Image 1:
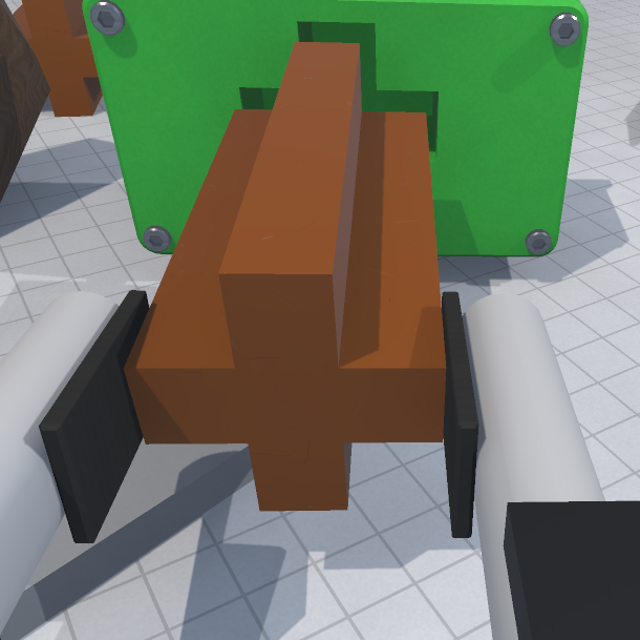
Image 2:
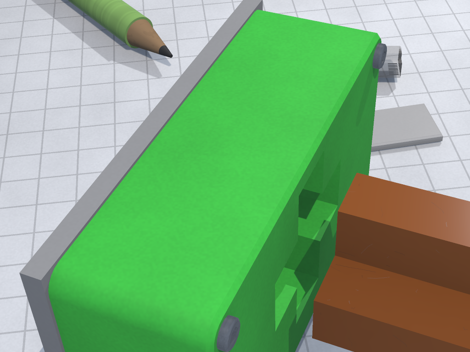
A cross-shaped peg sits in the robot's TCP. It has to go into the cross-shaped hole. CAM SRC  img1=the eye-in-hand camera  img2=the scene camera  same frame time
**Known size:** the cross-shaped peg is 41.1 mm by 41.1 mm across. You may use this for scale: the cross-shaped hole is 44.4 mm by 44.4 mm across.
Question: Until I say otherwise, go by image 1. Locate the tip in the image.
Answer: (332, 140)
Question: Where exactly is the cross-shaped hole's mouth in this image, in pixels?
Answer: (341, 125)
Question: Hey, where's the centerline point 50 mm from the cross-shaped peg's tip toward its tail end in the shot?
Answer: (315, 254)
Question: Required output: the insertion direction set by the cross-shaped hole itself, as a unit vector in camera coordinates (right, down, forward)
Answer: [-0.05, -0.65, 0.76]
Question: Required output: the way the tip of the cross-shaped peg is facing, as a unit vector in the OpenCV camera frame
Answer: [-0.05, -0.65, 0.76]
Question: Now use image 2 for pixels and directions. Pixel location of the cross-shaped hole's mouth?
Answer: (309, 240)
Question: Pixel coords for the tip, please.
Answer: (342, 255)
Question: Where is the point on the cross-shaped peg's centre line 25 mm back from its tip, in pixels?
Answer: (449, 285)
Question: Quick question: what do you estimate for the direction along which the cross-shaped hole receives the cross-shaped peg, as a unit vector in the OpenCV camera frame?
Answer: [-0.91, -0.25, 0.32]
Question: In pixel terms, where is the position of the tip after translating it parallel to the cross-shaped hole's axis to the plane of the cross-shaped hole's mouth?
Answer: (307, 244)
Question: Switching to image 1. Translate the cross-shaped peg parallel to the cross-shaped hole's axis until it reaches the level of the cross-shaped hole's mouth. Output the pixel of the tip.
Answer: (335, 125)
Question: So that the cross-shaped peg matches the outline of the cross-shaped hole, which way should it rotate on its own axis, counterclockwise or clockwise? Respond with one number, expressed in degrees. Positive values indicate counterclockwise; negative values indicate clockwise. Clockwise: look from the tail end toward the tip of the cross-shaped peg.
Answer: 0
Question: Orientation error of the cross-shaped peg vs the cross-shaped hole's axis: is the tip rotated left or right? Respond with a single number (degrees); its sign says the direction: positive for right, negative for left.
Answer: 0
